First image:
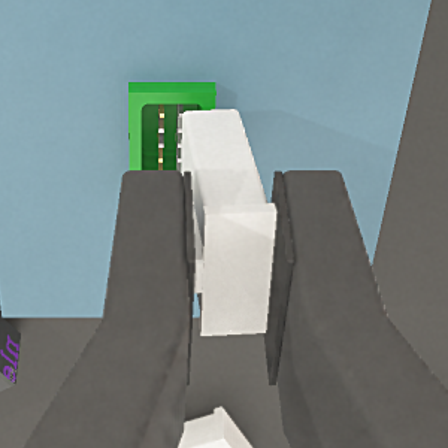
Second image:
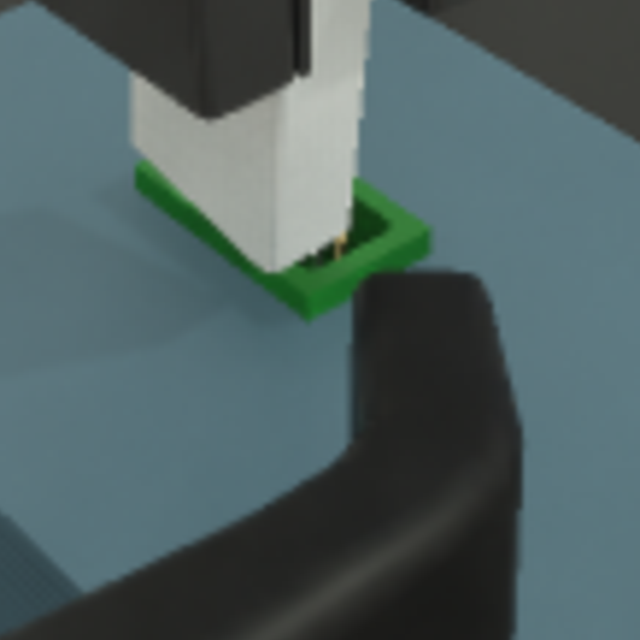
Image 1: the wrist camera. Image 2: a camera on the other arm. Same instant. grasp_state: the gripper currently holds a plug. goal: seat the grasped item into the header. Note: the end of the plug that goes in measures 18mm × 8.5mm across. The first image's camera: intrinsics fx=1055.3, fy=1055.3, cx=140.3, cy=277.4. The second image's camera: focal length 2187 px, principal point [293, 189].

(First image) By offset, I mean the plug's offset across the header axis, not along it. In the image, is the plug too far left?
No
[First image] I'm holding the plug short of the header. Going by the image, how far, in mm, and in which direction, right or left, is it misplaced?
5.8 mm, right
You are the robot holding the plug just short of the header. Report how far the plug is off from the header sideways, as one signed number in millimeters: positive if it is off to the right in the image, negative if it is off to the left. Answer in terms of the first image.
+5.8 mm
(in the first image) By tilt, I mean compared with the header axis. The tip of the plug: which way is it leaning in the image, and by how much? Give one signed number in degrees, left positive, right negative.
5°
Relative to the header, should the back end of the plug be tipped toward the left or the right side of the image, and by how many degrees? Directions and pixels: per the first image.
Toward the left side, 5 degrees
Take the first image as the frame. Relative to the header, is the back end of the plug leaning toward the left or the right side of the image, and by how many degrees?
Toward the right side, 5 degrees
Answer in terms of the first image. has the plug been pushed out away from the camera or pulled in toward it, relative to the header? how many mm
pulled in toward the camera, 1.4 mm
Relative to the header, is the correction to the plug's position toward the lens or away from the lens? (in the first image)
Away from the lens
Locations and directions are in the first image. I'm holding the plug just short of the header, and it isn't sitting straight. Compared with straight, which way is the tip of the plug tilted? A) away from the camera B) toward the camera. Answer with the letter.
A
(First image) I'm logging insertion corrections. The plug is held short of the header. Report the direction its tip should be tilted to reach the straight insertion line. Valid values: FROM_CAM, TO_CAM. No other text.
TO_CAM
